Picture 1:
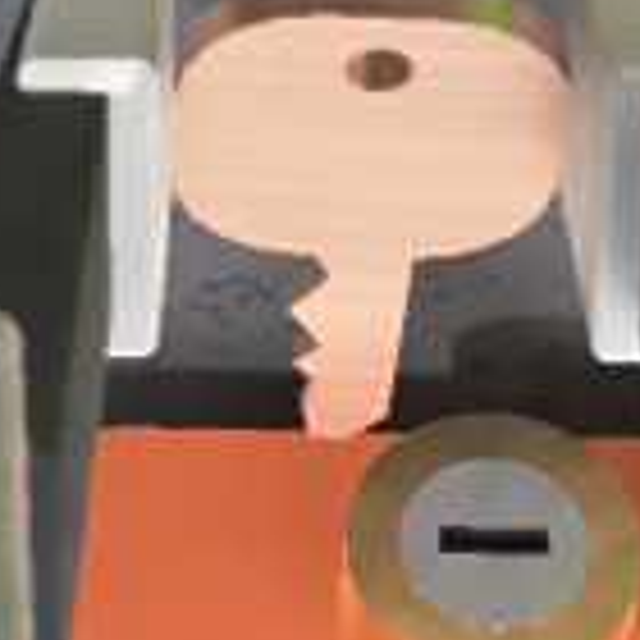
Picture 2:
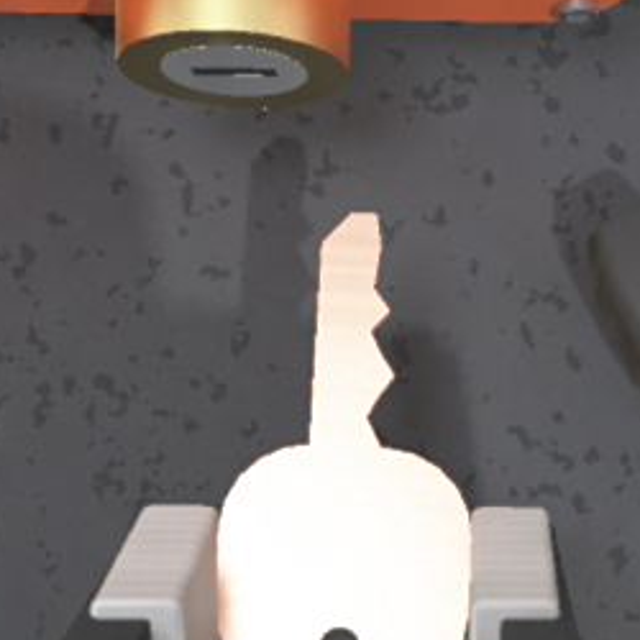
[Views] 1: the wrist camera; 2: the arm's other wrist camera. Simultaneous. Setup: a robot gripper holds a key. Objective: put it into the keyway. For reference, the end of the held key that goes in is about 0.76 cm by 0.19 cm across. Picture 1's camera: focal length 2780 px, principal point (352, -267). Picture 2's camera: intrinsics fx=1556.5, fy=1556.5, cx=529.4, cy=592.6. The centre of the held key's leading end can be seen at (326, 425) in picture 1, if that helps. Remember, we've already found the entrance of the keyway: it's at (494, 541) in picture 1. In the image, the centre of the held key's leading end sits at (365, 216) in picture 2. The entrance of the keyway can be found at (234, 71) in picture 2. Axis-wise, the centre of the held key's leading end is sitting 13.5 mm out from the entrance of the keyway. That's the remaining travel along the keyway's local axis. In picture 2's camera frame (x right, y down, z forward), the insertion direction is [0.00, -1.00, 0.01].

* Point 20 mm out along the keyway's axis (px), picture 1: (513, 376)
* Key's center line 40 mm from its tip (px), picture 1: (377, 59)
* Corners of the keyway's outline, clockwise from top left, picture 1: (438, 526), (548, 528), (550, 556), (439, 553)
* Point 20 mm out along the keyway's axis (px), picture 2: (233, 283)
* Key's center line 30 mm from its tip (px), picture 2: (347, 531)
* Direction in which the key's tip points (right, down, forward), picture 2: [0.05, -1.00, 0.06]
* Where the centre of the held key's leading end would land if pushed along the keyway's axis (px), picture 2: (365, 75)
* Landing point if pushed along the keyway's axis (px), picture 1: (322, 533)
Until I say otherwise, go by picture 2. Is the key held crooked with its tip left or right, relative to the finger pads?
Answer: Right
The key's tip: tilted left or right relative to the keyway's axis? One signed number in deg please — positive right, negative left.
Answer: 3
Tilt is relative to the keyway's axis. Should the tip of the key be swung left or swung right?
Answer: It should be swung left.
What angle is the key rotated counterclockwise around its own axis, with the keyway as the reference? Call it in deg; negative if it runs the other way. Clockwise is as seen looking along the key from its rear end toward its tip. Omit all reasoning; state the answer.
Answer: 1
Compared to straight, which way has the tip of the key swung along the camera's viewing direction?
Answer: Away from the camera
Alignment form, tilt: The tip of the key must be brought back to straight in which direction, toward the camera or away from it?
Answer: The tip must be brought back 3° toward the camera.
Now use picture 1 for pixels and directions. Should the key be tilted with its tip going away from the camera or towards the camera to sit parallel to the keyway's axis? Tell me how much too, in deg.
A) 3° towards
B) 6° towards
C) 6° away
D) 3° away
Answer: A
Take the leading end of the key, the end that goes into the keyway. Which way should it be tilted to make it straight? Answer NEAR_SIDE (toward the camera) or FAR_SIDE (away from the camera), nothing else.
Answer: NEAR_SIDE
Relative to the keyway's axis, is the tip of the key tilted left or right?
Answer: Left
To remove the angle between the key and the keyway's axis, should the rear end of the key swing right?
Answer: No
